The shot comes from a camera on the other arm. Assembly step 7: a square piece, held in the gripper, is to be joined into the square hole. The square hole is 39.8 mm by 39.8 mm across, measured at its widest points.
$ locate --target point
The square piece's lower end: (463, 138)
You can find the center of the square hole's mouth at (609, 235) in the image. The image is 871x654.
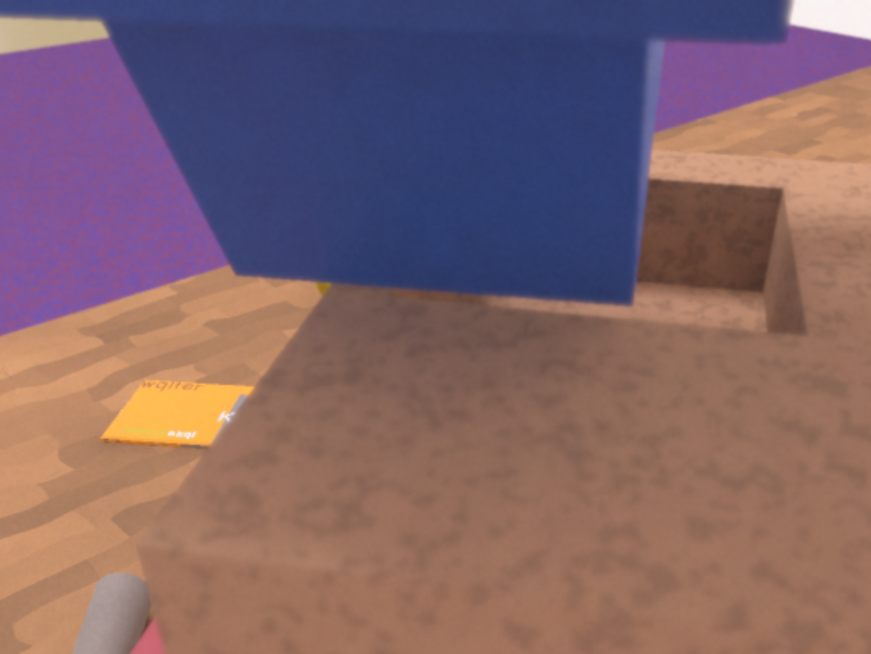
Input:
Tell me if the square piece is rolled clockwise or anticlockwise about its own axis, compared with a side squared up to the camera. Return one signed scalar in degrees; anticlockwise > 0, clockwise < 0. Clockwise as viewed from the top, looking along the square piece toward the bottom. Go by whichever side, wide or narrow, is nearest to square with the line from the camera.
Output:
-17
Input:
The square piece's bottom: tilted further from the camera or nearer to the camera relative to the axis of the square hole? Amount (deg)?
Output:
28 deg further
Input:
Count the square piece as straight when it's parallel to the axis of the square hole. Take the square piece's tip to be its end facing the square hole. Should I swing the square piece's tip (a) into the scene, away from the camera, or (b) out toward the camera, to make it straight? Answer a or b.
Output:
b
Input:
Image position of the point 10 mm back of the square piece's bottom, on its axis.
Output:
(450, 61)
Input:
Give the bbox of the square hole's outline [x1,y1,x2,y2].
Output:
[386, 165, 808, 335]
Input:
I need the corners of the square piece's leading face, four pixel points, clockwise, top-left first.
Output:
(328, 5), (667, 16), (632, 306), (235, 275)
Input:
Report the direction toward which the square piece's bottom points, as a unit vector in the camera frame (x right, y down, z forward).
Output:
[0.09, 0.45, 0.89]
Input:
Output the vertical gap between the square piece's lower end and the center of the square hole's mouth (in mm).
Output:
10
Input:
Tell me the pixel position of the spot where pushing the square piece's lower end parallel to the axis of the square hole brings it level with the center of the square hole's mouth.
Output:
(463, 232)
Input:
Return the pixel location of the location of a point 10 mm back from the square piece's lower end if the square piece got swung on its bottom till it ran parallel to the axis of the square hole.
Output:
(462, 37)
